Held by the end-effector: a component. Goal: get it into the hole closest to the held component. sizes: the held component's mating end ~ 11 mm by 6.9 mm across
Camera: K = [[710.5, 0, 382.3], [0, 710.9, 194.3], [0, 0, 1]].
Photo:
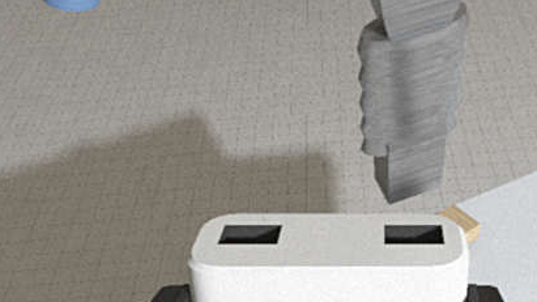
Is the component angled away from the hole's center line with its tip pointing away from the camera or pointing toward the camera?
away

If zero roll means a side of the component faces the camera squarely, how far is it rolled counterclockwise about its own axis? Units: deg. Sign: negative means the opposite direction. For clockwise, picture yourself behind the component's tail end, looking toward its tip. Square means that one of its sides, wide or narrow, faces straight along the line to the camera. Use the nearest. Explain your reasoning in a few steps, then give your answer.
Across its tip, its midline runs from (382, 192) to (431, 174)
Square to the camera, that would run from (380, 182) to (434, 184)
So it's rolled about 27° counterclockwise
Answer: 27

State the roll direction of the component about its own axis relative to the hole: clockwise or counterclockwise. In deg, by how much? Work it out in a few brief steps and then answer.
Across its tip, its midline runs from (382, 192) to (431, 174)
Matched to the hole, that would run from (380, 183) to (434, 183)
So it's rolled about 23° counterclockwise
Answer: counterclockwise, 23°
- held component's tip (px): (407, 183)
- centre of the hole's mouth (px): (413, 234)
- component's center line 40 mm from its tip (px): (414, 21)
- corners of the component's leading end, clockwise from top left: (375, 179), (424, 162), (439, 187), (389, 204)
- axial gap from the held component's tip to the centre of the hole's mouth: 11.2 mm
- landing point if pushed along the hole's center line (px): (406, 233)
